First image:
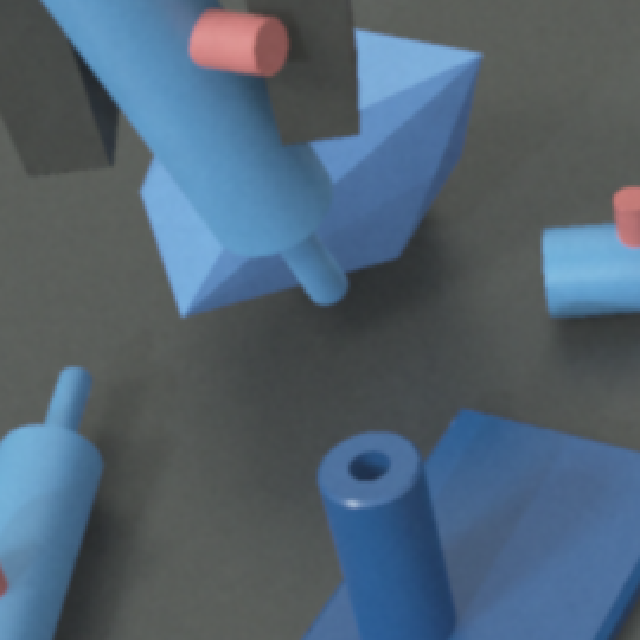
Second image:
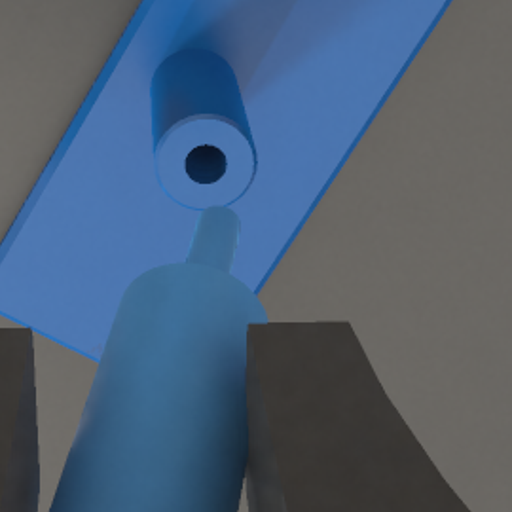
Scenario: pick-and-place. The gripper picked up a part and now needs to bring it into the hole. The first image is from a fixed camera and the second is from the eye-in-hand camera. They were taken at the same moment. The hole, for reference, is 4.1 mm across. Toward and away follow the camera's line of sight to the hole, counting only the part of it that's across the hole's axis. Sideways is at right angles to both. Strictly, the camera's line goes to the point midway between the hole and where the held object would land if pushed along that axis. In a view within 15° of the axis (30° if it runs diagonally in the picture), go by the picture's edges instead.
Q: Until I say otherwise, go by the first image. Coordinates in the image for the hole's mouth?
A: (369, 466)

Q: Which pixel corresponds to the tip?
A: (329, 289)

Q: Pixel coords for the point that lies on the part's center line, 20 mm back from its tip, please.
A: (238, 155)

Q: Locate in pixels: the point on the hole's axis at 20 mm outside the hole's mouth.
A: (332, 313)

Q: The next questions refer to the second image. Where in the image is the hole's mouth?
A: (205, 164)

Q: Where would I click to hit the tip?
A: (219, 223)

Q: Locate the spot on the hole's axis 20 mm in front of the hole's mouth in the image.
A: (219, 251)

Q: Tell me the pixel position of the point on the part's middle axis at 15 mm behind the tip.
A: (188, 342)

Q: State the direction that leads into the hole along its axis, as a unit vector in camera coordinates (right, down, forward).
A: [-0.03, -0.34, 0.94]

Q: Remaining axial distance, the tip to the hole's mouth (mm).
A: 20.6 mm

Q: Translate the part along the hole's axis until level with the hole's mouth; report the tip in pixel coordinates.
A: (205, 137)

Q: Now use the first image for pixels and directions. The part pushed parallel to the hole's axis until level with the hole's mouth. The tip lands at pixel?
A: (368, 446)

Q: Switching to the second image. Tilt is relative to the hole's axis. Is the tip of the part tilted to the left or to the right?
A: The tip is tilted to the right.

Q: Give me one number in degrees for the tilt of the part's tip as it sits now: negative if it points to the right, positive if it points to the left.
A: -14°

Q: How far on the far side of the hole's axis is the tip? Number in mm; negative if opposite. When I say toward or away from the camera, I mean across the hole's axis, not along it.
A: -2.7

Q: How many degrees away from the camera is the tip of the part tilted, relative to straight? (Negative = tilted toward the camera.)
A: -9°

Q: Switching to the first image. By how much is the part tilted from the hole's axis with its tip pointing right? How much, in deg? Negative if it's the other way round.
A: 13

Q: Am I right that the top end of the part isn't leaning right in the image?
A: Yes
